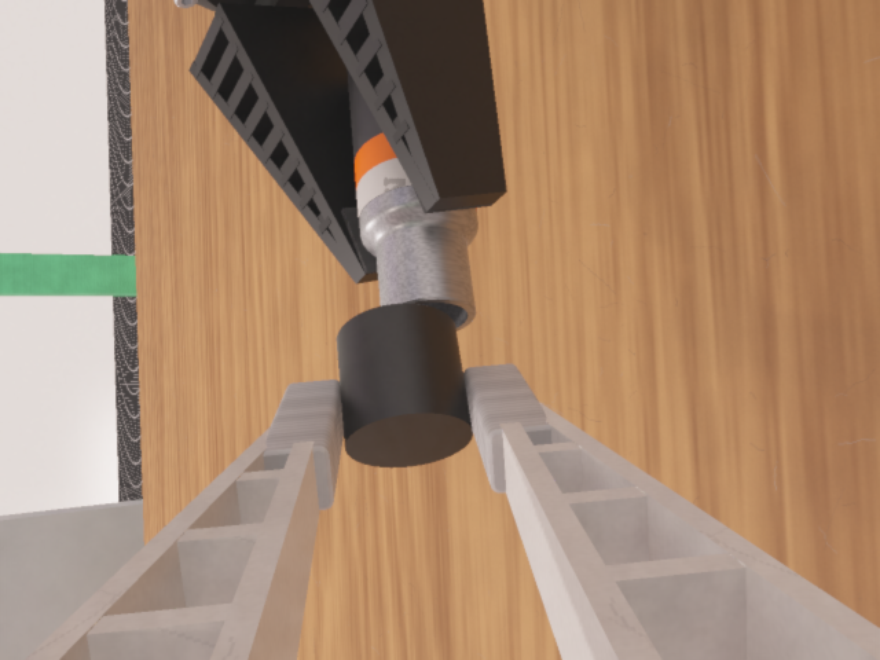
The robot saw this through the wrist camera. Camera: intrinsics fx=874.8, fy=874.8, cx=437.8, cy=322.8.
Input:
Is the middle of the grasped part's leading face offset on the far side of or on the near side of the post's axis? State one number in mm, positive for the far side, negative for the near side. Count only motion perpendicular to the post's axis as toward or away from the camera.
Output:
0
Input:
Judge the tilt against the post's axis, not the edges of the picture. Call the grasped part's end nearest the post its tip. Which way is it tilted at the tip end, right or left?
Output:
left
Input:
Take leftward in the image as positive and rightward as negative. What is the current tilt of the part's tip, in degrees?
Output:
2°
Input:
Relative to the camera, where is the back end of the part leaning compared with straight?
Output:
Toward the camera
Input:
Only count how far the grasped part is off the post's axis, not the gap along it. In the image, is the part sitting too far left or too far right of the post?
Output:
Left
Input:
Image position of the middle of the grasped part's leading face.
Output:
[396, 335]
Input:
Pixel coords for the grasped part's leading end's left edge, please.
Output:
[336, 342]
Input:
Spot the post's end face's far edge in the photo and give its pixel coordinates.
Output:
[430, 338]
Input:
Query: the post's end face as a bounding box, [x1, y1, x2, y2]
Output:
[382, 298, 476, 338]
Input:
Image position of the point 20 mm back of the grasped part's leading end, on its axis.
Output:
[409, 440]
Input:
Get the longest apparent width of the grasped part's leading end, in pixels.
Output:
120 px
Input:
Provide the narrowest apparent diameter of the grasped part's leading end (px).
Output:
61 px
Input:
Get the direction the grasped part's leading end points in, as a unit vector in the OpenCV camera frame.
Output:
[-0.13, -0.85, 0.52]
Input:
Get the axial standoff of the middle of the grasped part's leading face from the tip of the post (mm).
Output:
2 mm
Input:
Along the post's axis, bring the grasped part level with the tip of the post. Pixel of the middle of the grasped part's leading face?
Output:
[395, 323]
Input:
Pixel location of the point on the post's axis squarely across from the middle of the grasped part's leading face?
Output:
[430, 331]
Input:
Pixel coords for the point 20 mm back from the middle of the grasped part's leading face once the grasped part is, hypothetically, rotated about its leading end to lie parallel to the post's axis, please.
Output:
[406, 445]
